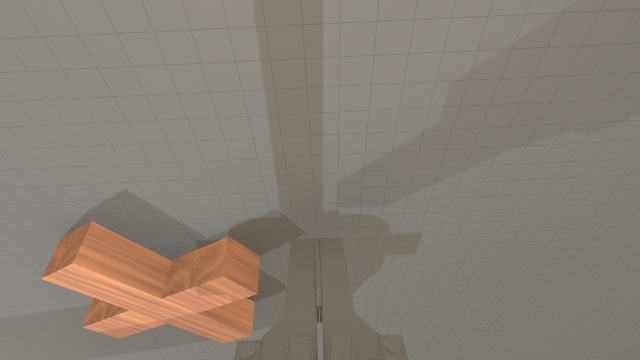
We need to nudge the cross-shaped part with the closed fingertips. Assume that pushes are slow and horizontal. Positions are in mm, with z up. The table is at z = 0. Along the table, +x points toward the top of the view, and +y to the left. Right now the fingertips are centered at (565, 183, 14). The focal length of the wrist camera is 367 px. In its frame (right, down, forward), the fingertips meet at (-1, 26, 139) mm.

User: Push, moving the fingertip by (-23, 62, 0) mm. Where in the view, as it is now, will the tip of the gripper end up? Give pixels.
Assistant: (169, 281)

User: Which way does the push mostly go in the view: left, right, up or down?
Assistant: left

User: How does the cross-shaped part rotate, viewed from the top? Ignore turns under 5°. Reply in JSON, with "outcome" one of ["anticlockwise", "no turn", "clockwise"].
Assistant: {"outcome": "anticlockwise"}

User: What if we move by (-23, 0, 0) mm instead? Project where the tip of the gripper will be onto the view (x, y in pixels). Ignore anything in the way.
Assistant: (317, 277)

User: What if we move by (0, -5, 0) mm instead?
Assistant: (331, 248)

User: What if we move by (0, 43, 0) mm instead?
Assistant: (202, 252)

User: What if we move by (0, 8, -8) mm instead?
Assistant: (295, 232)
